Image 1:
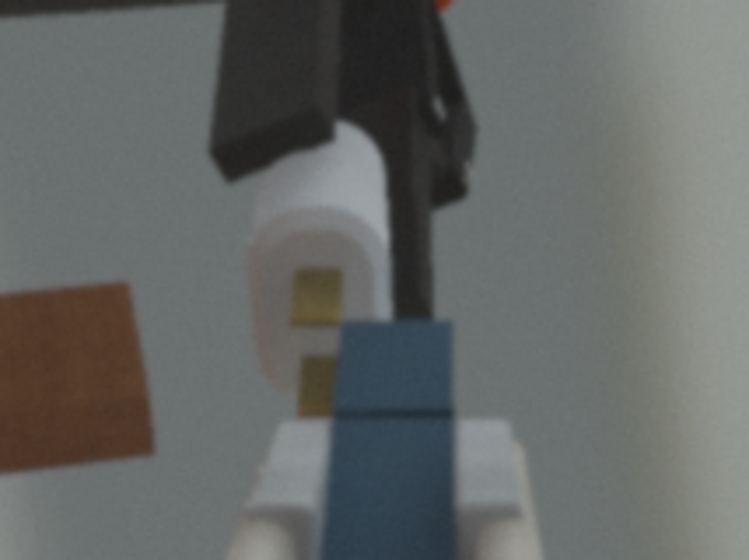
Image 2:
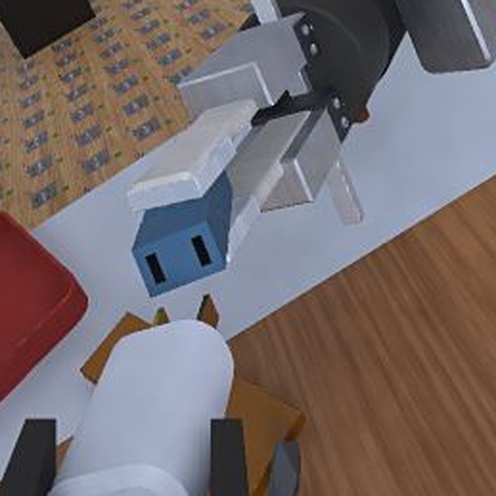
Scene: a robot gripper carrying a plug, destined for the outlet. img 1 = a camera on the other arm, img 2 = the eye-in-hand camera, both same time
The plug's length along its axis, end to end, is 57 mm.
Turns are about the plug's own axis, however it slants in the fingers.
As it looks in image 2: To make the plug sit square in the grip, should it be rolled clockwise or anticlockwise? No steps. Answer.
clockwise
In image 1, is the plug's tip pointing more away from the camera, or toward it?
toward
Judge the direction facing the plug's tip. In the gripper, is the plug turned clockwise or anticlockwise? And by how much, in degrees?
24 deg clockwise
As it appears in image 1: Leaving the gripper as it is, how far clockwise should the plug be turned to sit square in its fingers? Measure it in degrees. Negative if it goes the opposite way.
-24
